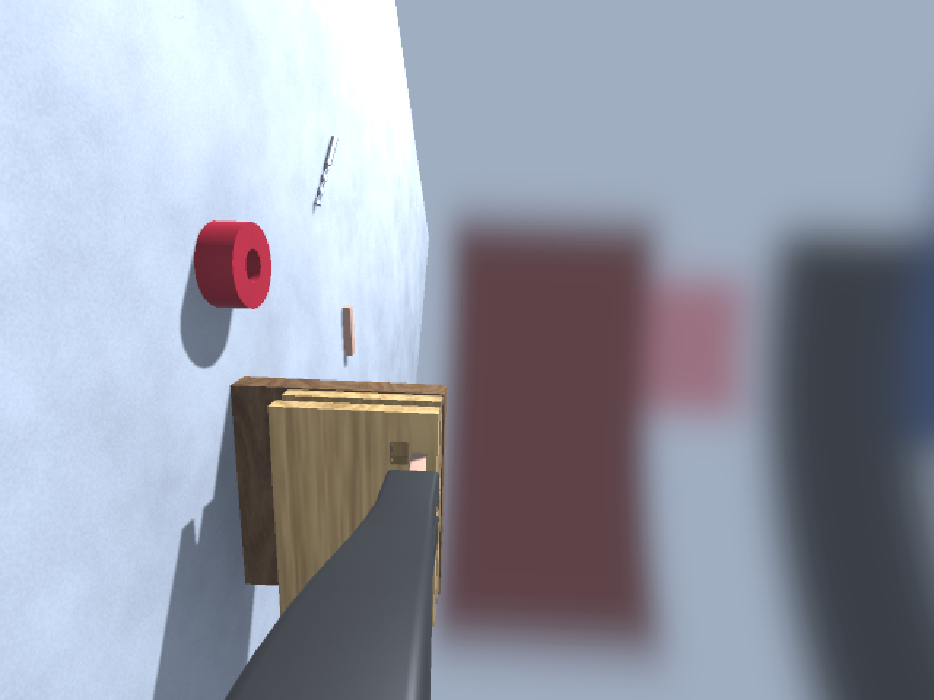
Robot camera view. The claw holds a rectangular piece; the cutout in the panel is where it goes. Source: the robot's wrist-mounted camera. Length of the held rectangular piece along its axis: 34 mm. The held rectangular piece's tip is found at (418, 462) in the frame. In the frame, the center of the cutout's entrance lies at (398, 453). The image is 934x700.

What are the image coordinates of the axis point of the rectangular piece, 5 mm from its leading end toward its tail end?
(417, 469)
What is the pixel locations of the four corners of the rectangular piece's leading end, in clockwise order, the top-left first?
(411, 452), (426, 453), (425, 472), (409, 471)
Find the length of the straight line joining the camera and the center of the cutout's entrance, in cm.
17.7 cm
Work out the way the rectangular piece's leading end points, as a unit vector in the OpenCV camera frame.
[-0.06, -0.22, 0.97]
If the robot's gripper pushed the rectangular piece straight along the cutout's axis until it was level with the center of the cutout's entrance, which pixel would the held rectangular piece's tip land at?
(418, 462)
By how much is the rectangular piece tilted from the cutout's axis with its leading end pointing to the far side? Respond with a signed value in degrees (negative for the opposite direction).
1.8
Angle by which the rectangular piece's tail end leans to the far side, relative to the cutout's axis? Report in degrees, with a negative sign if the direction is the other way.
-1.8
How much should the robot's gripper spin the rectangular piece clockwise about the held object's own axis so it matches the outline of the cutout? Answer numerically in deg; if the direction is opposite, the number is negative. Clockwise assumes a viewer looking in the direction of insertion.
-2.6
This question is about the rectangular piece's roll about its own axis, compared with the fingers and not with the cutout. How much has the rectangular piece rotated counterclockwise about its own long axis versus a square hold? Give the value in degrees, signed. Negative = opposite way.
-2.7
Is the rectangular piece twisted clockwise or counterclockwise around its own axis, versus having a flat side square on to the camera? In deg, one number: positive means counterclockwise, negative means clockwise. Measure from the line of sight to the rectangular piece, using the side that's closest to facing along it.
1.0
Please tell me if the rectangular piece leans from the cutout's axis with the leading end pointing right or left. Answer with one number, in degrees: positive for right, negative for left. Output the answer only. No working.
-4.9
